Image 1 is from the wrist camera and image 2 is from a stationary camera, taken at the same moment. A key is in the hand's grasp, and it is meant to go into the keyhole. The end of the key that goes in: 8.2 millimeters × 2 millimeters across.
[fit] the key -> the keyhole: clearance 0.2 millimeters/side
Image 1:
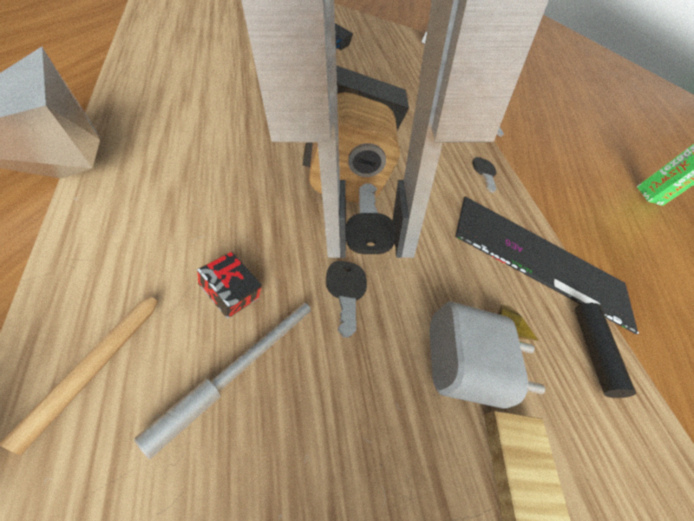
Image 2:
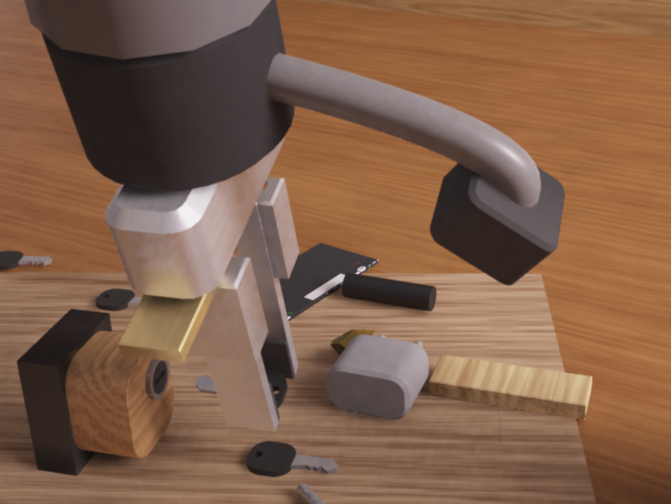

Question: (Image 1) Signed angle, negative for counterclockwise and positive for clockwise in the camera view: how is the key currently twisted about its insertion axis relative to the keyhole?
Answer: -19°
